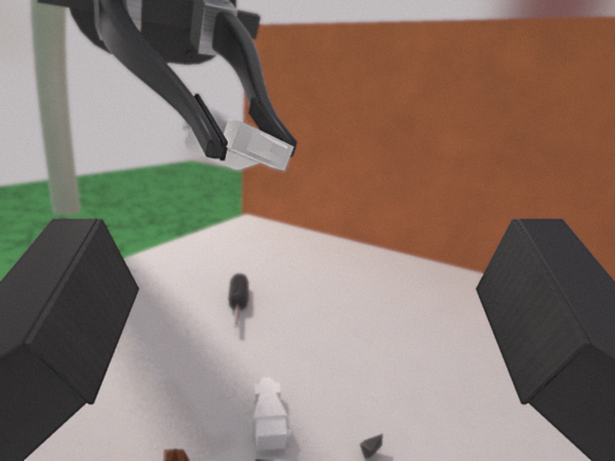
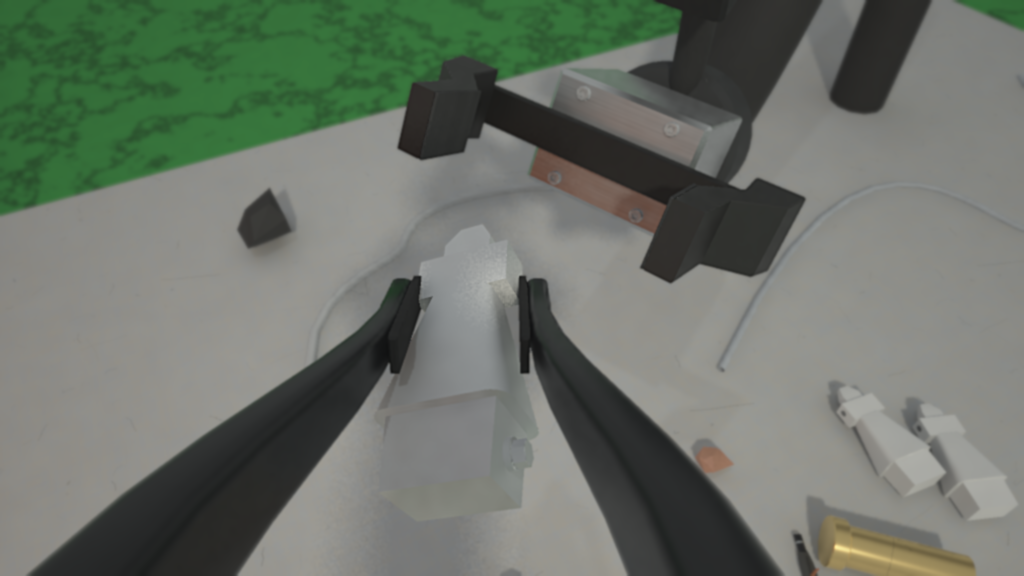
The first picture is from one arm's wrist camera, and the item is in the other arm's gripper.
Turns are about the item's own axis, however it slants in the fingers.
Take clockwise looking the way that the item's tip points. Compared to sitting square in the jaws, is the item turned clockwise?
No

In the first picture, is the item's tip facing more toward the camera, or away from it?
Toward

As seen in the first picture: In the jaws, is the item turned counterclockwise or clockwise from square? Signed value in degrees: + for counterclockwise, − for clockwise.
-22

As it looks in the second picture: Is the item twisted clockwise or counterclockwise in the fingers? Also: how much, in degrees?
Counterclockwise, 22 deg
